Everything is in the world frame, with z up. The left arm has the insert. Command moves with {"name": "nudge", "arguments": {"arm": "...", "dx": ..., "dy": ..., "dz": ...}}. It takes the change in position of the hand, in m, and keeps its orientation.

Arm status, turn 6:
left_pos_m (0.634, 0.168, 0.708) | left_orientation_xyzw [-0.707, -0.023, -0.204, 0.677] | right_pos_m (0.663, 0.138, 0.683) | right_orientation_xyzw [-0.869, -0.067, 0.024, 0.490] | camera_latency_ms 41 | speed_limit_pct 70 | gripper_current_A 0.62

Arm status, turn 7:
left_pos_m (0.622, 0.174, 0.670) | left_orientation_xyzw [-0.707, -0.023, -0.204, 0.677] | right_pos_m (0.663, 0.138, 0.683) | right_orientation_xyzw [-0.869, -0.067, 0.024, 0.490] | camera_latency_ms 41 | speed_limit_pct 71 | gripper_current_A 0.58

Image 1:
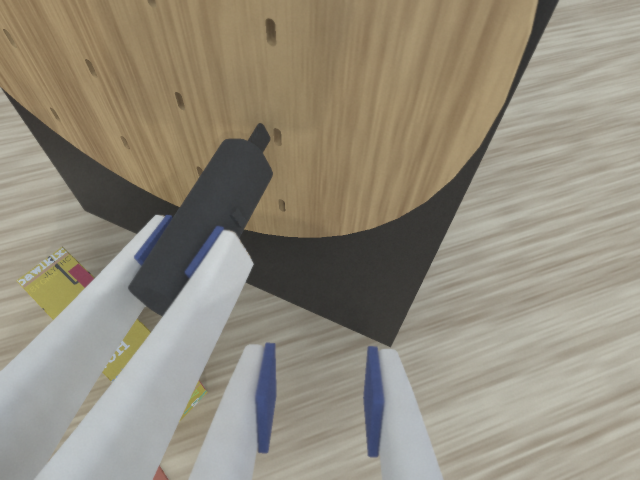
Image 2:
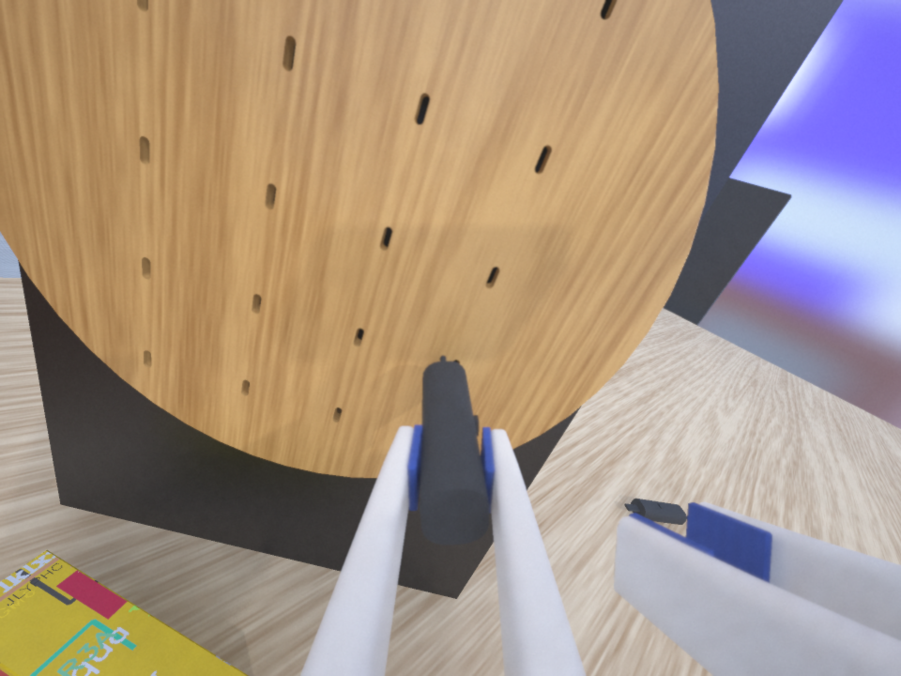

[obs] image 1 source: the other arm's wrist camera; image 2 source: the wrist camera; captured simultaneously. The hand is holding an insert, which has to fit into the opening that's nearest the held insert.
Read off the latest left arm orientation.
[-0.707, -0.023, -0.204, 0.677]
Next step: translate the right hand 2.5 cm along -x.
{"name": "nudge", "arguments": {"arm": "right", "dx": -0.025, "dy": 0.000, "dz": 0.000}}
